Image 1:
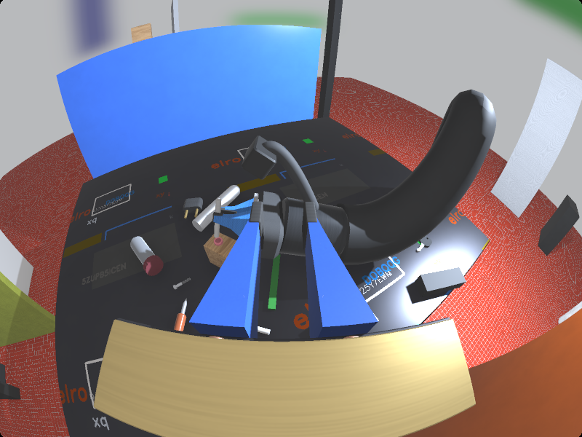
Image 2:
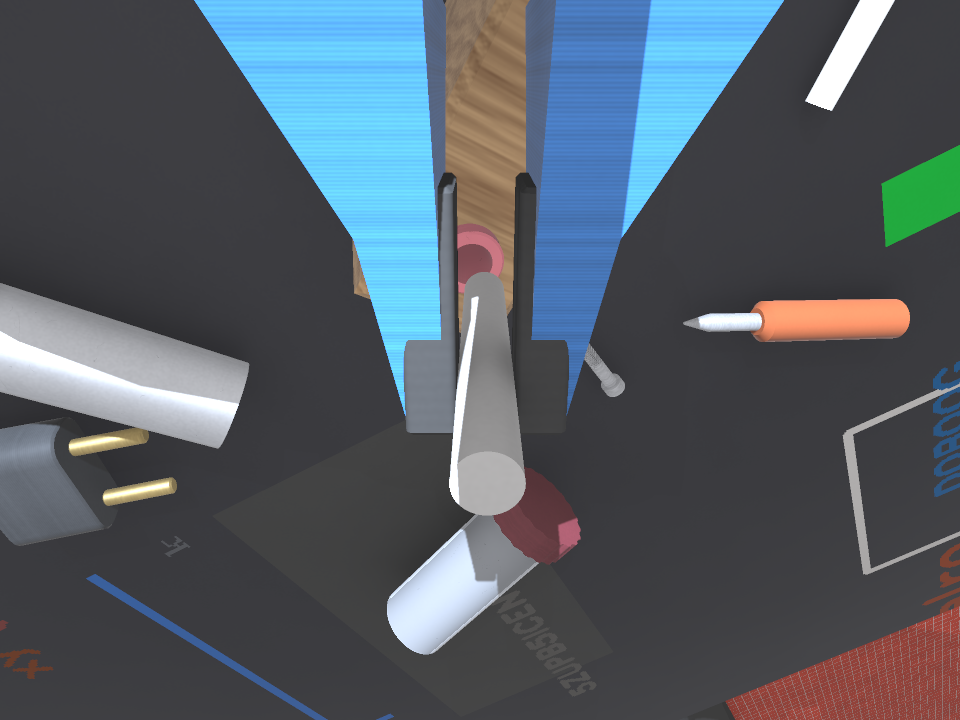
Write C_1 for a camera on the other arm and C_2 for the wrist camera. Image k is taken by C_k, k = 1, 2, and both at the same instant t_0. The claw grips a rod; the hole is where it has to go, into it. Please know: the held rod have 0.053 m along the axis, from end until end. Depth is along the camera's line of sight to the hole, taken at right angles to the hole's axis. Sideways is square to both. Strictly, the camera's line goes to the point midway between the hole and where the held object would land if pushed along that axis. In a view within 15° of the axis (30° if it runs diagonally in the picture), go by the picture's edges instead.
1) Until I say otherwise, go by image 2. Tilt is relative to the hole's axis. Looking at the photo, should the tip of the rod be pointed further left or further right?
It should be pointed further left.

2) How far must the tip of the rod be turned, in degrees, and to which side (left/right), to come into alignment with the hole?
6 degrees, left

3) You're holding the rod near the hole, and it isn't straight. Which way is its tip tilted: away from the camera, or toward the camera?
away

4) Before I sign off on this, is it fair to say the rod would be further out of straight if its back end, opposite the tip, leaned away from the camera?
No
